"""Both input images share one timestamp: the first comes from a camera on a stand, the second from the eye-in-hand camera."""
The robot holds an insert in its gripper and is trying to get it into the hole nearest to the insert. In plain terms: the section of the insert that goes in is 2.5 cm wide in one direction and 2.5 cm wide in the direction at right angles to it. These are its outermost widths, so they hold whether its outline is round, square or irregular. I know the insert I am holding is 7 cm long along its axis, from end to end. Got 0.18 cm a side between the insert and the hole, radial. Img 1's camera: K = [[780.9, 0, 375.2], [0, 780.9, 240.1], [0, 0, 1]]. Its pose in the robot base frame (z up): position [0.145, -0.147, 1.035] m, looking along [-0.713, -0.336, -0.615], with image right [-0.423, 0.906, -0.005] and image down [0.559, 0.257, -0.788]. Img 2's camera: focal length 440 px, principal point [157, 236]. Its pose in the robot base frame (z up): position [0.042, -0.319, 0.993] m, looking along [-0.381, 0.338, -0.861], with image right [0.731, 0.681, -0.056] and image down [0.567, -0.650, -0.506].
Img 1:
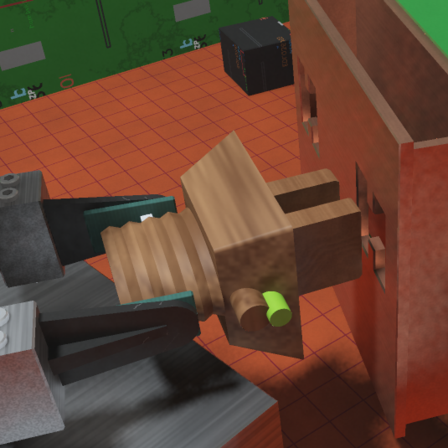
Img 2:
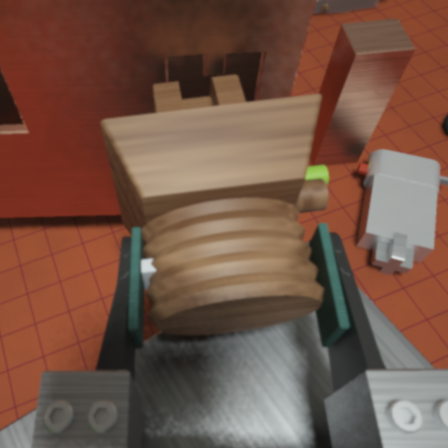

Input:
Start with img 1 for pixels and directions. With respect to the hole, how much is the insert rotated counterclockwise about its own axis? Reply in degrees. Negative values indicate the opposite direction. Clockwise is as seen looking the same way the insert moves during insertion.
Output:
0.0
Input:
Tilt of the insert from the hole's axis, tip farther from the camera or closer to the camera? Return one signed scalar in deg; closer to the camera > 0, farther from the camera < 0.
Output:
-5.3
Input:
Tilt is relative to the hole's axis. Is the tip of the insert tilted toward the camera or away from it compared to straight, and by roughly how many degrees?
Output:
Away from the camera, 5.3°
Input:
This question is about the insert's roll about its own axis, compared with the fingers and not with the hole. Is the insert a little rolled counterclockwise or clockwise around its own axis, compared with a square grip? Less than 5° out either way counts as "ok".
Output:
ok
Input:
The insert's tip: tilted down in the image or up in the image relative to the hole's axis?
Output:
Up
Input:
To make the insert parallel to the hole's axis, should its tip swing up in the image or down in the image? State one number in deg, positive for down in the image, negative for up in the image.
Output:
4.0
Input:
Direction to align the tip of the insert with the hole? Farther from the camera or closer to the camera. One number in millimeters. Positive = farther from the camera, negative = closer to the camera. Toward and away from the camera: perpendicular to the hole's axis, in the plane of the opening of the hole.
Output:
-5.6
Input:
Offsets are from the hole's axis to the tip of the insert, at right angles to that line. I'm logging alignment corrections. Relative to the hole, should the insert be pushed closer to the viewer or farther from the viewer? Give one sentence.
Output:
It should be pushed closer to the viewer.
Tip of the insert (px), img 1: [346, 222]
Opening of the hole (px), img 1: [370, 227]
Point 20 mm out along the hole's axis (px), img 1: [305, 239]
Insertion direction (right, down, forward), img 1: [0.95, -0.19, 0.23]
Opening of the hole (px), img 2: [212, 93]
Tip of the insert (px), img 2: [194, 109]
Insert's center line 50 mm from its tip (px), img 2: [223, 244]
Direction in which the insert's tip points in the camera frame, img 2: [-0.11, -0.85, 0.51]
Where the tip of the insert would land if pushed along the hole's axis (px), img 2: [193, 97]
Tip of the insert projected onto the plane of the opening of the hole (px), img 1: [364, 218]
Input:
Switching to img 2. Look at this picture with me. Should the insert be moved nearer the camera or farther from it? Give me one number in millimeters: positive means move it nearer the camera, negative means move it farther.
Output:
+0.7 mm
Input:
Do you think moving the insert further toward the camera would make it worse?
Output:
No
